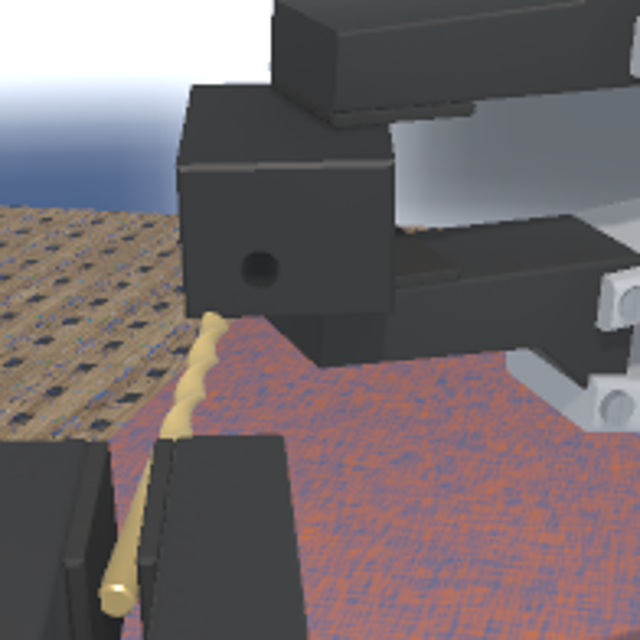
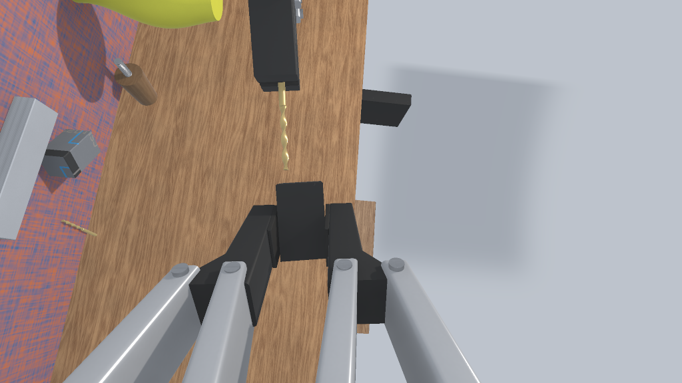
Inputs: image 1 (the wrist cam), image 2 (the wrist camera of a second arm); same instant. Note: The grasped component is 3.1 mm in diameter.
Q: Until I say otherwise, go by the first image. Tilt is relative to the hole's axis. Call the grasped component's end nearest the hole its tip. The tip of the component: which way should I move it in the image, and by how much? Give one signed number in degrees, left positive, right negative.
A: 6°
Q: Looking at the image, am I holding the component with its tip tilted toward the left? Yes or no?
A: No
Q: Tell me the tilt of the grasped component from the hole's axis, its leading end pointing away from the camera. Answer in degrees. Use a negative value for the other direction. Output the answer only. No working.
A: -1
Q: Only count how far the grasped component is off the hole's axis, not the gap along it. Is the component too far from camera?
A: Yes
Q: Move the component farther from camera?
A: No
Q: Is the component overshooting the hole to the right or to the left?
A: left
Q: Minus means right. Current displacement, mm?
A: 4.2 mm
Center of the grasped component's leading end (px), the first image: (217, 321)
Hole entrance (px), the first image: (260, 270)
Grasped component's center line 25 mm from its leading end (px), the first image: (175, 434)
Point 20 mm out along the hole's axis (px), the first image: (256, 350)
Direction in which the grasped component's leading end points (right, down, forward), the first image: [0.10, -0.45, 0.89]
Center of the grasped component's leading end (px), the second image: (285, 169)
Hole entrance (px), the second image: (293, 182)
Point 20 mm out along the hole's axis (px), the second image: (290, 135)
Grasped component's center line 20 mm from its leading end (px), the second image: (283, 125)
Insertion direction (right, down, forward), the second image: [0.06, 1.00, 0.05]
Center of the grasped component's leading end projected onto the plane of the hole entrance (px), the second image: (286, 182)
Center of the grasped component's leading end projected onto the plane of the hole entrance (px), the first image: (219, 299)
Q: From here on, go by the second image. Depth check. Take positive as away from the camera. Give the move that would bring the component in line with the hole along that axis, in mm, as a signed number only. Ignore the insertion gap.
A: -4.9
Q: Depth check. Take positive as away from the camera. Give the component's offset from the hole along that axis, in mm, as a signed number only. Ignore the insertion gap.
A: +4.9
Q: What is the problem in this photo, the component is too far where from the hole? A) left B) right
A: A
